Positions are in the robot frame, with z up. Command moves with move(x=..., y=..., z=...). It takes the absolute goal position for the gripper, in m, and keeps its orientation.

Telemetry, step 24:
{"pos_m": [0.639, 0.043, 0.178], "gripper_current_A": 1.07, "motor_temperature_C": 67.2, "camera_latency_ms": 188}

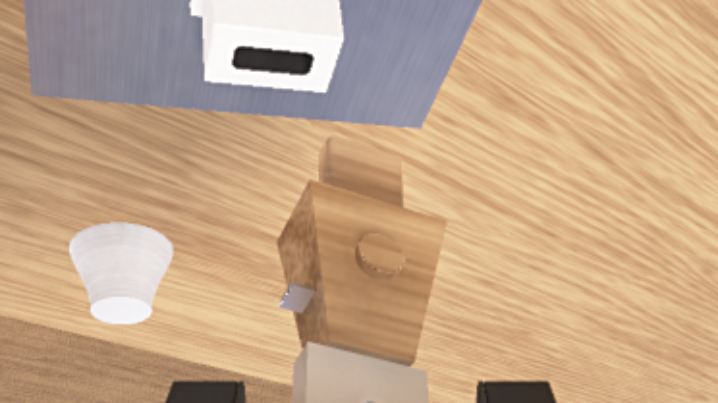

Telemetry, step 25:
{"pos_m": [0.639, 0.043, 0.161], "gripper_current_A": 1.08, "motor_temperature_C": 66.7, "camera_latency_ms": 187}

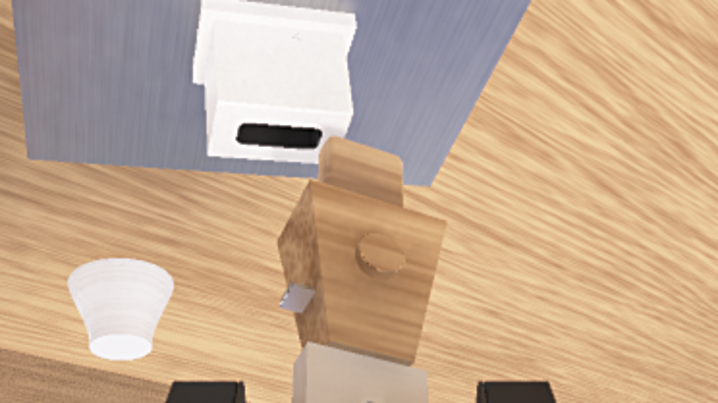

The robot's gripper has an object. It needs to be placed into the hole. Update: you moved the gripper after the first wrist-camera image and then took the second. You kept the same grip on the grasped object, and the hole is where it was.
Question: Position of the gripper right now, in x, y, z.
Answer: [0.639, 0.043, 0.161]
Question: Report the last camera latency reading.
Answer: 187 ms
